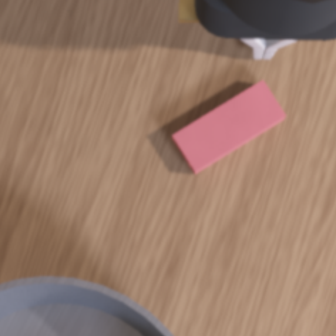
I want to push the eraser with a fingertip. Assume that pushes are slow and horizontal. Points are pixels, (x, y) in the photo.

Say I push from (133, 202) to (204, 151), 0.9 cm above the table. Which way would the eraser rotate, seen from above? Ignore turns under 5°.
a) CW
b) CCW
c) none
c
